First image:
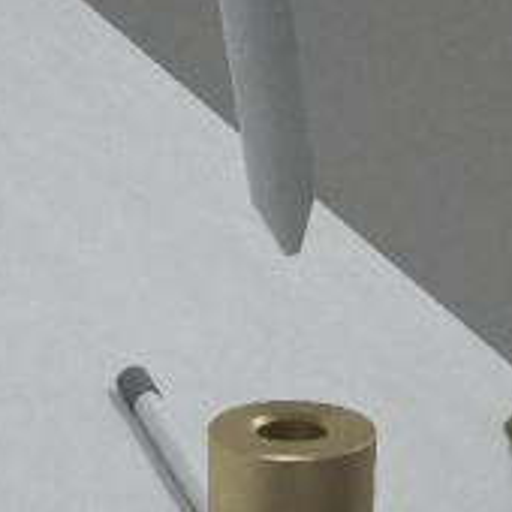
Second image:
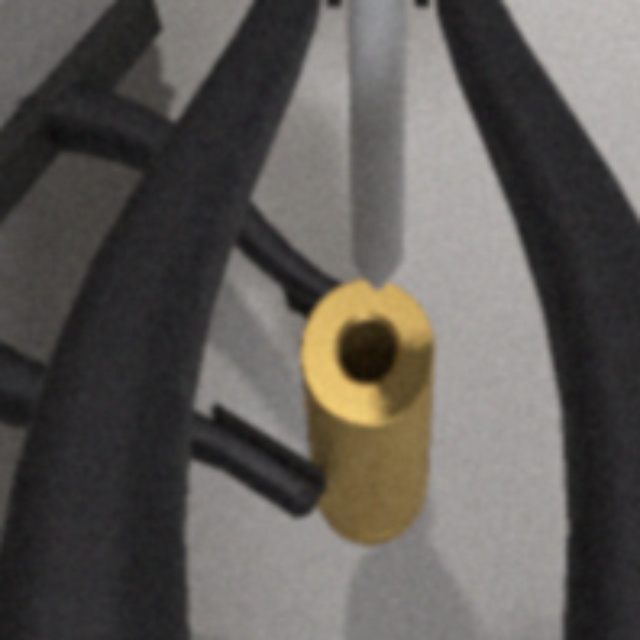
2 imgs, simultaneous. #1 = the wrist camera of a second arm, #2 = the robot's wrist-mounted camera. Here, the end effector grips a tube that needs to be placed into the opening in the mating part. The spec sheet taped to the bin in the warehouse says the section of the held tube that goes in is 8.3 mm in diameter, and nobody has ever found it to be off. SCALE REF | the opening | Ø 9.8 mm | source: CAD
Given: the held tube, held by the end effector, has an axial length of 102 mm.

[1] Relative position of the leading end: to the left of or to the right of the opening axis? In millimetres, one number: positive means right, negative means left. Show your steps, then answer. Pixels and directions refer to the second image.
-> Leading end at (377, 284), opening at (367, 348)
Gap along the axis ≈ 22.7 mm
Pushed straight in, it lands at (378, 352)
Its miss has a component of 10.1 px right
Scale that way ≈ 6.01 px/mm
Offset = 10.1 / 6.01 = 1.7 mm
Final answer: 1.7
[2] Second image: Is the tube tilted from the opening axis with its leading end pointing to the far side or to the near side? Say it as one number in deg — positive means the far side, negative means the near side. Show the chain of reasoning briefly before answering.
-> Leading end at (377, 284)
50 mm back along its center line: (378, 39)
If it were straight, that would be at (375, 93)
The difference has a component of 57.7 px to the far side
At about 6.64 px/mm, that's 57.7 / 6.64 = 8.7 mm
Its back end leans asin(8.7 / 50) = 10° that way, so its leading end points to the near side
Final answer: -10
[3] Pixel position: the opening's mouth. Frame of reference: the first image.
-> (291, 426)
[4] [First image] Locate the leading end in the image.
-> (292, 253)
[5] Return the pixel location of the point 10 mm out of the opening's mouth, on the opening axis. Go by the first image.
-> (293, 353)
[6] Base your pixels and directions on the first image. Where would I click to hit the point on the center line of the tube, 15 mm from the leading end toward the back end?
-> (274, 133)
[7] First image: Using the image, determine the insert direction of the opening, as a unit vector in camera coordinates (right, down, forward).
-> [-0.01, 0.94, 0.34]
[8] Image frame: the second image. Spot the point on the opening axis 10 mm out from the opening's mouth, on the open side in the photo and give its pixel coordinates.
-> (367, 319)
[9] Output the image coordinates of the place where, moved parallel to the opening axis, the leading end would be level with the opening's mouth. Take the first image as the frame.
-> (289, 421)
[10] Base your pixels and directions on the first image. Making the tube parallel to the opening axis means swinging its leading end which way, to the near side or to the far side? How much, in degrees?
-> 5 deg to the near side
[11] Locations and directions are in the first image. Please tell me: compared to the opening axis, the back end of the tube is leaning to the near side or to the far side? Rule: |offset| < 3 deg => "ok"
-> Near side
